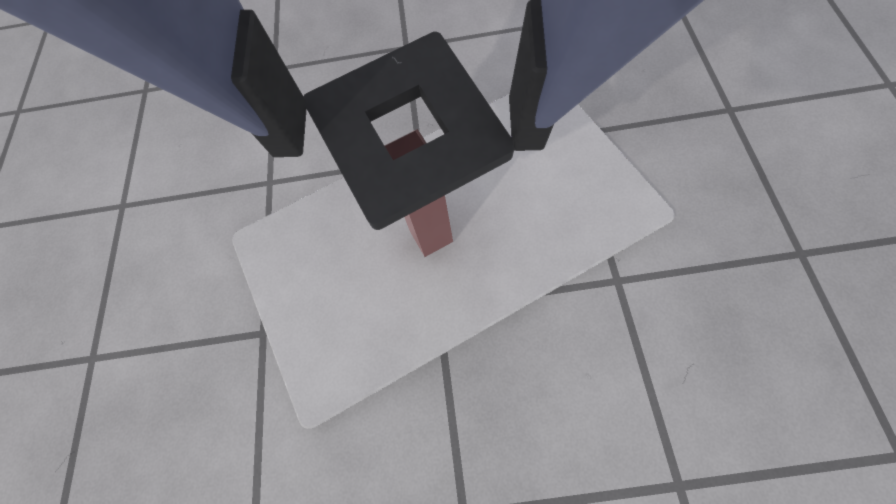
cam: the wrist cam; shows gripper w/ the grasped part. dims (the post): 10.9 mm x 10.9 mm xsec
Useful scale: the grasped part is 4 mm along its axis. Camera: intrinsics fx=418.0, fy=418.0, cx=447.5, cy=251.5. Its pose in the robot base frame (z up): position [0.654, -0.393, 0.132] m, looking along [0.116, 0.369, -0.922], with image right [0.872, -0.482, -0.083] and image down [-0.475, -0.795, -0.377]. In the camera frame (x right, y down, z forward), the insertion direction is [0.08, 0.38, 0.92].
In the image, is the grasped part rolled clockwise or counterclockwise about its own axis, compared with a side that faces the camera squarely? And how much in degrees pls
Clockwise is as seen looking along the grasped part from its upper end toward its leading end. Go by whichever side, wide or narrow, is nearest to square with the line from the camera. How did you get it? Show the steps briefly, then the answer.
Across its leading end, its midline runs from (339, 167) to (475, 98)
Square to the camera, that would run from (332, 148) to (484, 117)
So it's rolled about 17° counterclockwise
Answer: Counterclockwise, 17°
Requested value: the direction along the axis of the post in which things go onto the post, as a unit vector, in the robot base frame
[0.00, 0.00, -1.00]
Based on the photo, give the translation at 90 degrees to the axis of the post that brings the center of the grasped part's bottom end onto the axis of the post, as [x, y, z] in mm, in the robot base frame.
[-1.7, -0.1, 0.0]
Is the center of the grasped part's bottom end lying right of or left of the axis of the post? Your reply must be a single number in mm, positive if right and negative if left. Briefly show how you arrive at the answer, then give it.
Leading end at (408, 132), post at (406, 152)
Gap along the axis ≈ 6.0 mm
Pushed straight on, it lands at (413, 148)
Its miss has a component of 6.9 px right
Scale that way ≈ 4.28 px/mm
Offset = 6.9 / 4.28 = 1.6 mm
Answer: 1.6
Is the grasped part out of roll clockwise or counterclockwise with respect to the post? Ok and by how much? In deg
0°
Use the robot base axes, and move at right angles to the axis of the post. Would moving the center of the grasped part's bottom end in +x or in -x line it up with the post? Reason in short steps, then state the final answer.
Move right ≈ -1.6 mm, along [0.97, -0.24, 0.00]
Move away from the camera ≈ -0.5 mm, along [0.24, 0.97, 0.00]
x: -1.6 × 0.97 + -0.5 × 0.24 = -1.7 mm
Answer: -x
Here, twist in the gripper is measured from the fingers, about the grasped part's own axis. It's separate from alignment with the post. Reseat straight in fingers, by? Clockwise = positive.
+28°
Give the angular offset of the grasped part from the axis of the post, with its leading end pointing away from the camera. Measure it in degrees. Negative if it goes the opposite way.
8
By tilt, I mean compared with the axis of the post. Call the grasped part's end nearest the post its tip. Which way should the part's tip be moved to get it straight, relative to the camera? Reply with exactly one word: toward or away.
toward
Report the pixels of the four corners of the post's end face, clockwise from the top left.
(381, 147), (415, 130), (432, 157), (398, 175)
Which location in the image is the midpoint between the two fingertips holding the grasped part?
(407, 125)
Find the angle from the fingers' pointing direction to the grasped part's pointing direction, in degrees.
0°
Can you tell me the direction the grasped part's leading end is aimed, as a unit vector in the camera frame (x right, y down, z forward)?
[0.02, 0.26, 0.97]
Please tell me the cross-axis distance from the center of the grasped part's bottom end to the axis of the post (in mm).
1.7 mm
